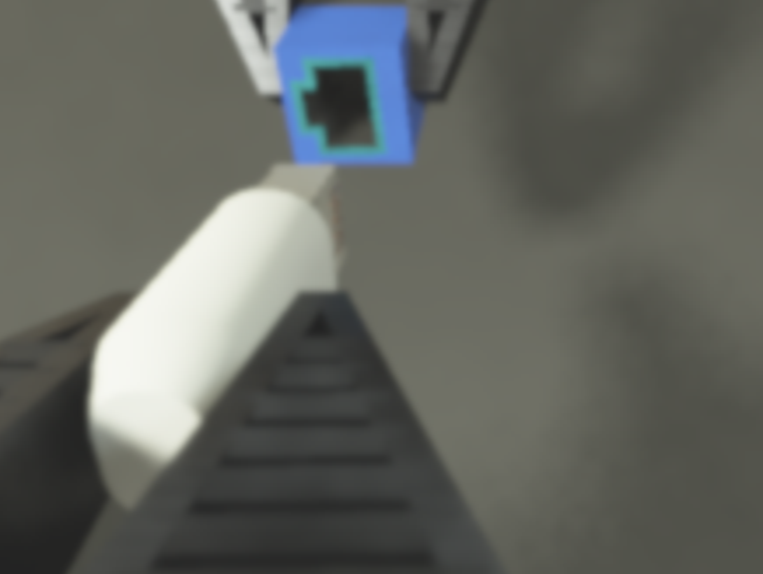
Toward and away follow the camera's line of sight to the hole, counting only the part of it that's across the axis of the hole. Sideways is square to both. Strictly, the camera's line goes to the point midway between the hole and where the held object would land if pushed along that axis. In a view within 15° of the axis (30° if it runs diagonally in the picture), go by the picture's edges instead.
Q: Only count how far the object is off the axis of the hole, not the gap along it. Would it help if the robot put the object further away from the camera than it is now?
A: No
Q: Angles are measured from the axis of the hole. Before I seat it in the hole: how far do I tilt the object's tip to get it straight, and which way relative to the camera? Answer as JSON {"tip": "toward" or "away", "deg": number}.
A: {"tip": "toward", "deg": 8.0}
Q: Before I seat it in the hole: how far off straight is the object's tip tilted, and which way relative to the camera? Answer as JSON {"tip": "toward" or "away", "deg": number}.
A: {"tip": "away", "deg": 8.0}
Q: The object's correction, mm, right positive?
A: -1 mm
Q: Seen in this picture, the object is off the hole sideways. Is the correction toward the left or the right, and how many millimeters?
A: Toward the left, 1 mm
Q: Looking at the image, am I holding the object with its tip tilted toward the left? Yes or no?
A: No
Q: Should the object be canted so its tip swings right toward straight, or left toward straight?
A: Left
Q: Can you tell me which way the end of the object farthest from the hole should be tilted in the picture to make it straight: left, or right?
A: Right
